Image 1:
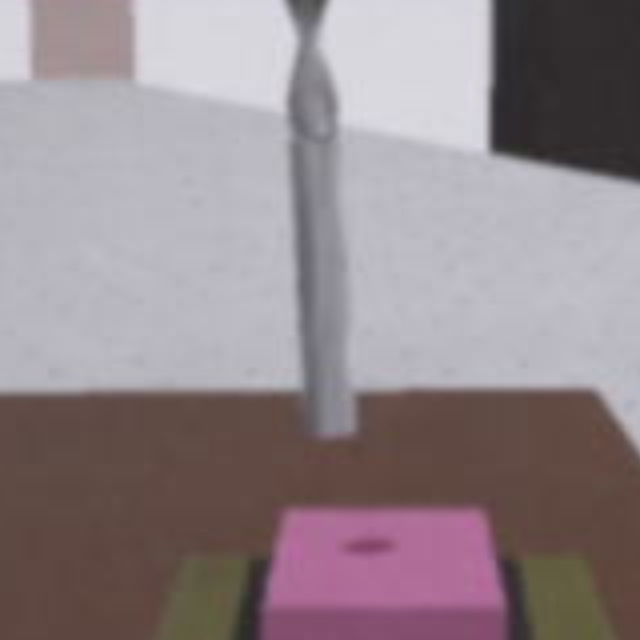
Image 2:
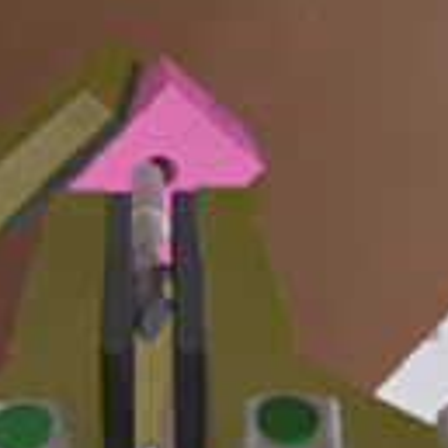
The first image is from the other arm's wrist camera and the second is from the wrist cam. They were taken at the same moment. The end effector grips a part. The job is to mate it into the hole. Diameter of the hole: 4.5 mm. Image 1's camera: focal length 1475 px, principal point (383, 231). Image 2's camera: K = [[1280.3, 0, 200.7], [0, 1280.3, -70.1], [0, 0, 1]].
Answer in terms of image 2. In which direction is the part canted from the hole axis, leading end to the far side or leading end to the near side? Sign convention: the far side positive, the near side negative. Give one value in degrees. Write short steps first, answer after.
Leading end at (145, 177)
50 mm back along its center line: (153, 304)
If it were straight, that would be at (156, 341)
The difference has a component of 36.2 px to the near side
At about 10.59 px/mm, that's 36.2 / 10.59 = 3.4 mm
Its rear end leans asin(3.4 / 50) = 4° that way, so its leading end points to the far side
Answer: 4
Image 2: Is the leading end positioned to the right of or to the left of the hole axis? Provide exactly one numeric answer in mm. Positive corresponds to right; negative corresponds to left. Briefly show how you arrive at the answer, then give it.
Leading end at (145, 177), hole at (159, 172)
Gap along the axis ≈ 9.0 mm
Pushed straight in, it lands at (144, 157)
Its miss has a component of 13.9 px left
Scale that way ≈ 7.33 px/mm
Offset = 13.9 / 7.33 = 1.9 mm
Answer: -1.9
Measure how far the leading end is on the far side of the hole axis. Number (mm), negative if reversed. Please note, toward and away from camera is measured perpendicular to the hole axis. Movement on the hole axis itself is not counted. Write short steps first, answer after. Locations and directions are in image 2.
Image 2: leading end at (145, 177), hole at (159, 172)
Image 1: leading end at (330, 435), hole at (367, 543)
Let g be the gap along the axis, d the offset away from image 2's camera, and s the offset to the right in image 2
s ≈ -1.9 mm
In image 2 it looks 0.4 mm out along the axis: 0.29 g + 0.96 d + 0.02 s = 0.4
In image 1 it looks 8.6 mm out along the axis: 0.95 g - 0.21 d + 0.22 s = 8.6
Solving: g = 9.0 mm, d = -2.3 mm
Answer: -2.3
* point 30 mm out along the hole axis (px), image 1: (366, 179)
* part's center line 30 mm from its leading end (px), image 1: (310, 67)
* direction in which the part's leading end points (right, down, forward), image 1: [0.05, 1.00, 0.06]
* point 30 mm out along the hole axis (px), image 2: (167, 250)
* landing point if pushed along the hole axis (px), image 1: (331, 542)
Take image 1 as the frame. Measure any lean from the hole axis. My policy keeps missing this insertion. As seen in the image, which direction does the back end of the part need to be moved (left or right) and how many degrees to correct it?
Right, 3 degrees
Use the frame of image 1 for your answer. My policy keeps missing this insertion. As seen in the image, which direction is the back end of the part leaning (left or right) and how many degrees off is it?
Left, 3 degrees
